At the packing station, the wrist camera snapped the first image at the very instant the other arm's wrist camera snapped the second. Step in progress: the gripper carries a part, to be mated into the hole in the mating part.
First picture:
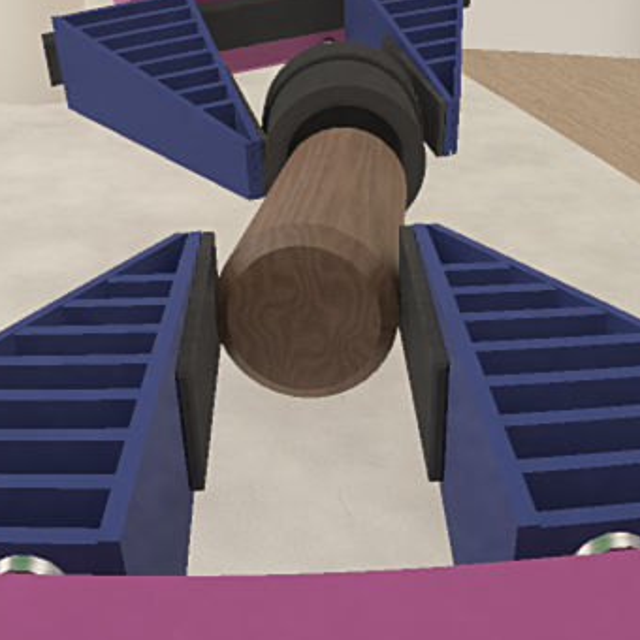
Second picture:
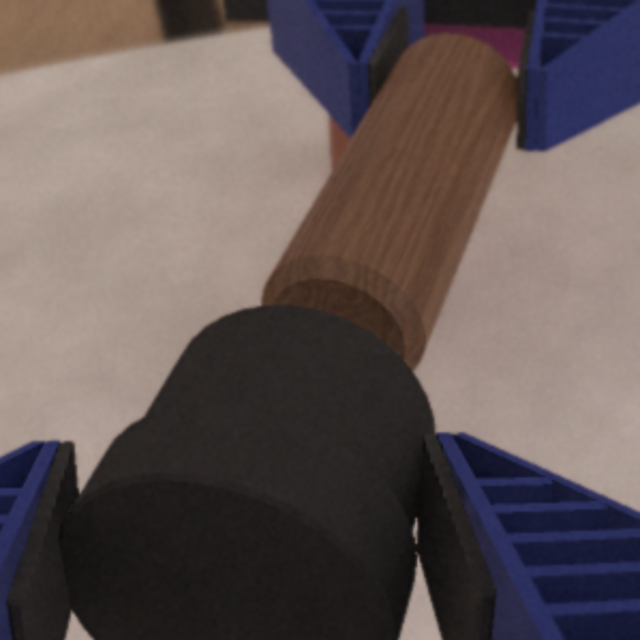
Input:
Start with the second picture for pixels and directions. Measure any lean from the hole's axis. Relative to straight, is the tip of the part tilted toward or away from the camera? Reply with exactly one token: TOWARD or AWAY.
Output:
AWAY
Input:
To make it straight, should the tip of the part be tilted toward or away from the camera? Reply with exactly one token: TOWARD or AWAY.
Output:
TOWARD
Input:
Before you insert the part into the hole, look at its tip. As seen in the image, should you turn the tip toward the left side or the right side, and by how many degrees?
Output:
The right side, 2 degrees
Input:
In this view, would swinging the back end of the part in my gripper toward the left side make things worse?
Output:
No
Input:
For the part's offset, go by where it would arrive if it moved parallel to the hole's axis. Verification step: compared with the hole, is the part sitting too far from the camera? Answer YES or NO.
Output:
NO
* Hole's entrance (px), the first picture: (345, 163)
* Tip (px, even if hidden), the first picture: (344, 186)
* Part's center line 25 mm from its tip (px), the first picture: (332, 226)
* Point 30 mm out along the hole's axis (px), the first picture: (350, 229)
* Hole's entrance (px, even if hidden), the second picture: (300, 421)
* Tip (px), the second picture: (336, 335)
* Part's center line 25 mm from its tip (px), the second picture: (394, 217)
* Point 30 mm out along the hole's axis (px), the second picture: (359, 284)
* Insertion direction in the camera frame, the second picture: [-0.28, 0.61, -0.74]
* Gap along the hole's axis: 15.4 mm
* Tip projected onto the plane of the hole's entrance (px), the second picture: (304, 410)
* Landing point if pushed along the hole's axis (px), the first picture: (342, 156)
